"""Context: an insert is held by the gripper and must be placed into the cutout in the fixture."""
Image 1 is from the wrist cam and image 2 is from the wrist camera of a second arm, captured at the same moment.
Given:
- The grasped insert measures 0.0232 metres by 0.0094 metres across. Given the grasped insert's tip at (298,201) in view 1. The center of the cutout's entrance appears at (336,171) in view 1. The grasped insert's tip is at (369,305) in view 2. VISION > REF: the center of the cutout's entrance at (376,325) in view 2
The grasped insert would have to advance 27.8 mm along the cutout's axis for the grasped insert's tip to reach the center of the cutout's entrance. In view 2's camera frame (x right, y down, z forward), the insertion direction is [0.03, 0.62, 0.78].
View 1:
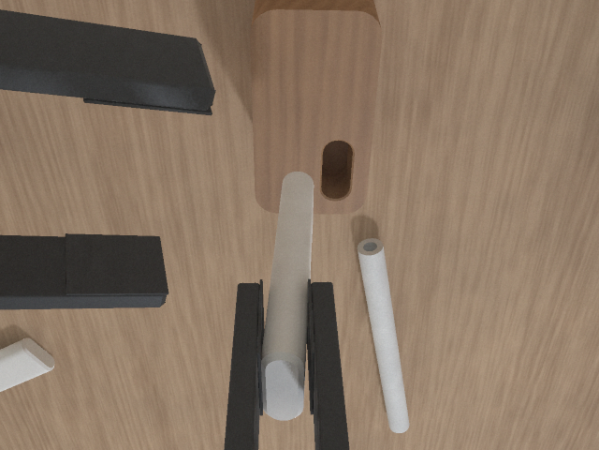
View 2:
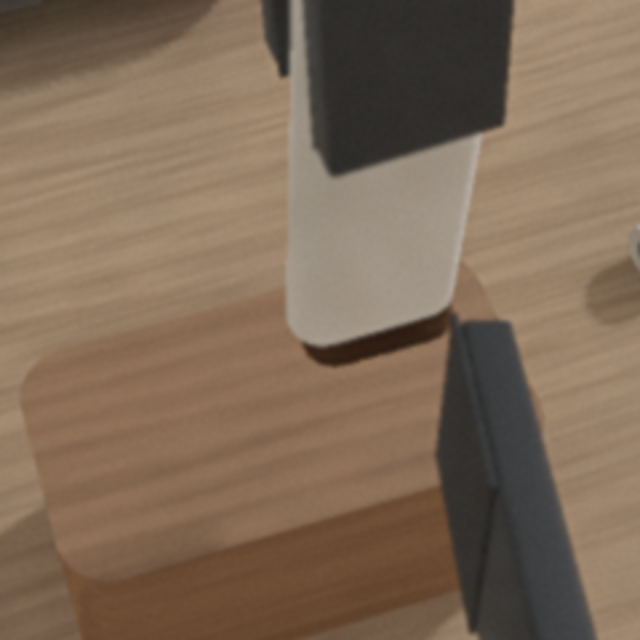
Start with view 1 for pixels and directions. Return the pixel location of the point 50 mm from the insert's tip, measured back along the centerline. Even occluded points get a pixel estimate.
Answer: (287,321)
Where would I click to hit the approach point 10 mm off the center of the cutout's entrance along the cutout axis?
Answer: (338,188)
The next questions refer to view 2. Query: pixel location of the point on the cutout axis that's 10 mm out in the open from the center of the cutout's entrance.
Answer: (379,288)
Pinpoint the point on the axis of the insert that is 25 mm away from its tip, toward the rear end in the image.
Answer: (380,198)
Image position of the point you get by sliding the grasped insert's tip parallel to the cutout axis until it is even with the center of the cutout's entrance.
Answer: (362,409)
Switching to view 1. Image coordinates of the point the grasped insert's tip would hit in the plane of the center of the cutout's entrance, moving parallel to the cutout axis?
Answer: (298,152)
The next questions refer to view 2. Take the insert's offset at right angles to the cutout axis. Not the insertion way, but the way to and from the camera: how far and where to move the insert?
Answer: 15 mm farther from the camera
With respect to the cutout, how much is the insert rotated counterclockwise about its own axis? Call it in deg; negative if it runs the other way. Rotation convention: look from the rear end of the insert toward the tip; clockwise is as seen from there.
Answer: 1
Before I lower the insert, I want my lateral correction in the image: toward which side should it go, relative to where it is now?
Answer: The right.
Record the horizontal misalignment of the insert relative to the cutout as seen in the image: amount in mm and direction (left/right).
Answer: 1 mm left
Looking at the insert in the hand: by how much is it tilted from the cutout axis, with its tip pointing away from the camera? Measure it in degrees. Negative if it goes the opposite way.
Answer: 3
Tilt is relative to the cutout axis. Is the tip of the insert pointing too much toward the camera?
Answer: No
